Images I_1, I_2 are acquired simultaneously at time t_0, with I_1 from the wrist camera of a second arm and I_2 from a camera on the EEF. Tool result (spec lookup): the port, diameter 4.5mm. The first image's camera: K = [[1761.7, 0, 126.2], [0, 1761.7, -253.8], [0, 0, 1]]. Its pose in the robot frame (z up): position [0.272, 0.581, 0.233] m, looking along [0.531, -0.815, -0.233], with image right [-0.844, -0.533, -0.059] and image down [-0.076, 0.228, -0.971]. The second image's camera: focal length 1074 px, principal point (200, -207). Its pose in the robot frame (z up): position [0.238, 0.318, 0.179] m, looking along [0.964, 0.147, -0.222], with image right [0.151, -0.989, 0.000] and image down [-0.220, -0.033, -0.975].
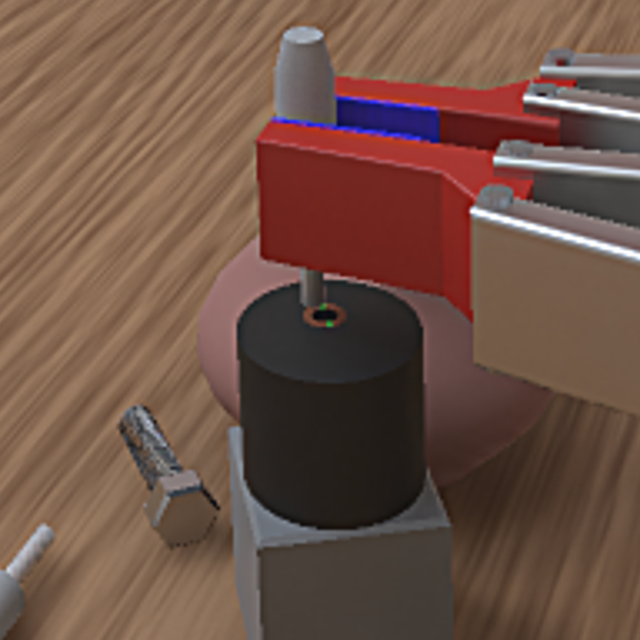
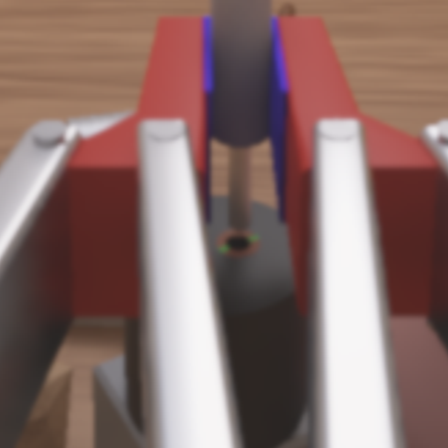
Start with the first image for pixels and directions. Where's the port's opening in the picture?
(324, 315)

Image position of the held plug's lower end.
(313, 304)

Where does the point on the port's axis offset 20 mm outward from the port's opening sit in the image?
(321, 210)

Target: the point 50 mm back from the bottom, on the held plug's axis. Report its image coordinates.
(303, 36)

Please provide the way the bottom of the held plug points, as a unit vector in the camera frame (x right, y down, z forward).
[0.06, 0.97, 0.23]

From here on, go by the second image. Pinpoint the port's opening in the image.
(238, 243)

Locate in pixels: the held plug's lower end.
(239, 227)

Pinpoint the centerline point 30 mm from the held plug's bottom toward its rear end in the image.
(240, 66)

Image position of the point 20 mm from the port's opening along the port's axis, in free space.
(239, 136)

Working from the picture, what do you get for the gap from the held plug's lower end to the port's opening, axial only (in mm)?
1.6 mm

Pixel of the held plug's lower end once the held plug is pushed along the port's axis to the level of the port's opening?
(239, 235)

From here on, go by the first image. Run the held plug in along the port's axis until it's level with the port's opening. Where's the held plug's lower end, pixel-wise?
(313, 312)

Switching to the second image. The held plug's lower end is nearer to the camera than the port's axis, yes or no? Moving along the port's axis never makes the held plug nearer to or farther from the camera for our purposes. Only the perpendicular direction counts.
No

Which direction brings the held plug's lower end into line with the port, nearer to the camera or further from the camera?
Nearer
